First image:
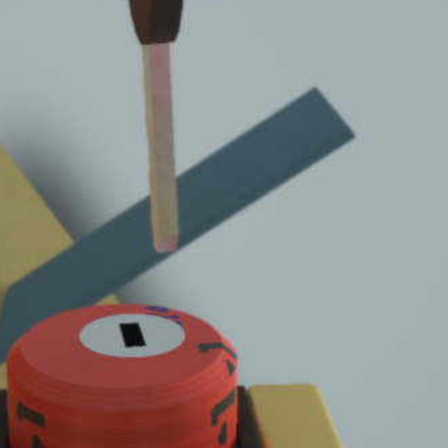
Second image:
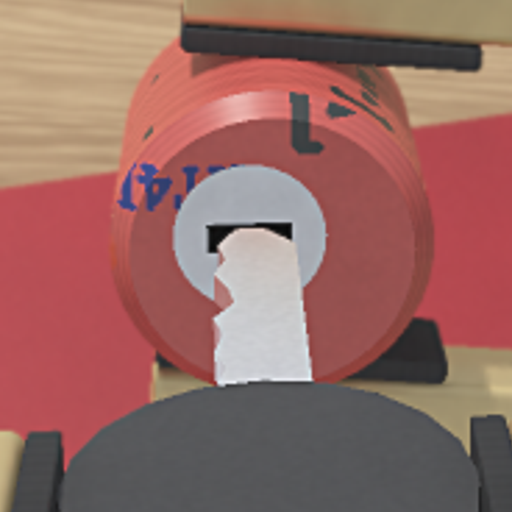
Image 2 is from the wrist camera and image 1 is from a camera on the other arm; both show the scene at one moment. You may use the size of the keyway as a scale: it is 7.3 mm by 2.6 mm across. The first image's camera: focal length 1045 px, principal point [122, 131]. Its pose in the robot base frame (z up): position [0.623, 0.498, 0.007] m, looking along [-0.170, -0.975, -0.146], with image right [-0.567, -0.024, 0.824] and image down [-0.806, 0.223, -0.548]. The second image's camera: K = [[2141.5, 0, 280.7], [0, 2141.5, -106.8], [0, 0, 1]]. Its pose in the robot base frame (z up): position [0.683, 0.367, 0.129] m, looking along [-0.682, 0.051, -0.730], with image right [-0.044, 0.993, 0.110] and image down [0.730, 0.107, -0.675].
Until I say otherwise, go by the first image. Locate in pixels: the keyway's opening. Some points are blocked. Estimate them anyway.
[132, 334]

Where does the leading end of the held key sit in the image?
[165, 248]

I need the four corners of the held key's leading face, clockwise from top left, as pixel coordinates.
[154, 246], [173, 244], [176, 250], [157, 252]

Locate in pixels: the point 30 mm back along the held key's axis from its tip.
[152, 4]

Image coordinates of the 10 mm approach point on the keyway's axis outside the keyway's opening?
[131, 258]

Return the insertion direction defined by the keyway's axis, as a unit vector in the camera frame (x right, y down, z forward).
[0.01, 0.98, 0.22]

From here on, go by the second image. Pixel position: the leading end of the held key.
[249, 241]

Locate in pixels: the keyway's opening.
[249, 237]

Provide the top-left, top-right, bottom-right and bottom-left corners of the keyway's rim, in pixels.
[206, 224], [292, 221], [293, 249], [207, 252]

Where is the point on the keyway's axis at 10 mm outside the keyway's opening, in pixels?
[250, 285]

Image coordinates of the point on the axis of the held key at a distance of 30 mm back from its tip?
[264, 436]

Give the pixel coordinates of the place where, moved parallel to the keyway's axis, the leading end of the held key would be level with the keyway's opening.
[248, 191]

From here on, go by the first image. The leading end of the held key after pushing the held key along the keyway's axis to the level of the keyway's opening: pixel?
[165, 333]

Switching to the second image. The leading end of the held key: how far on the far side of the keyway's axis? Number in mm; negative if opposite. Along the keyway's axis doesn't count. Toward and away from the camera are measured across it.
-4.2

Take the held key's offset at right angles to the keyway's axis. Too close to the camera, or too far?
Too close.

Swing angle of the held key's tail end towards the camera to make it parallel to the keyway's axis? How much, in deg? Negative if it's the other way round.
3

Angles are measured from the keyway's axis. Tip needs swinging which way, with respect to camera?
Away from the camera.

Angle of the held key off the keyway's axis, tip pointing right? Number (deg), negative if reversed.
-1

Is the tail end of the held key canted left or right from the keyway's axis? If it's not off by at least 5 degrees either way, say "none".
none
